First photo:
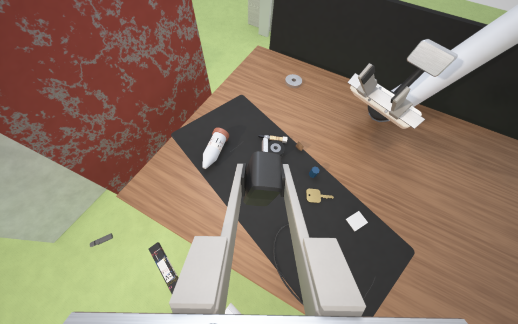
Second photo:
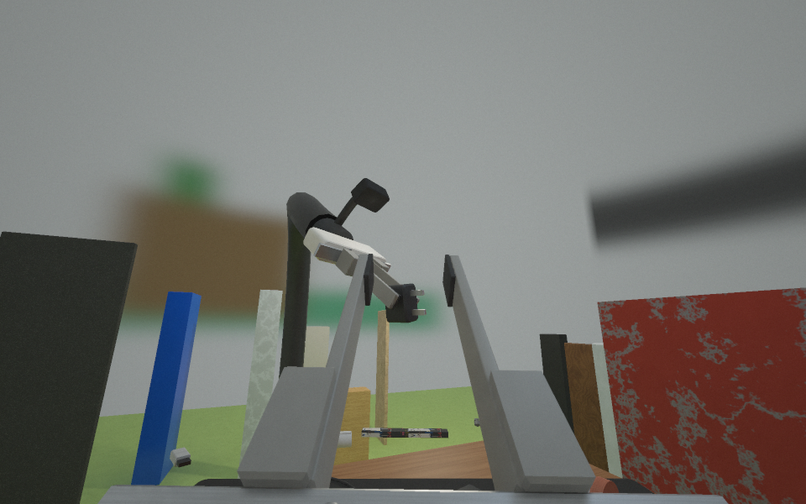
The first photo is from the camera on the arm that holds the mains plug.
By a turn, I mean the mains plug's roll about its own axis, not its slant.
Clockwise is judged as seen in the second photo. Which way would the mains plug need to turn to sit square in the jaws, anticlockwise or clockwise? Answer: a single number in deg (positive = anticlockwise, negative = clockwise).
-13.3
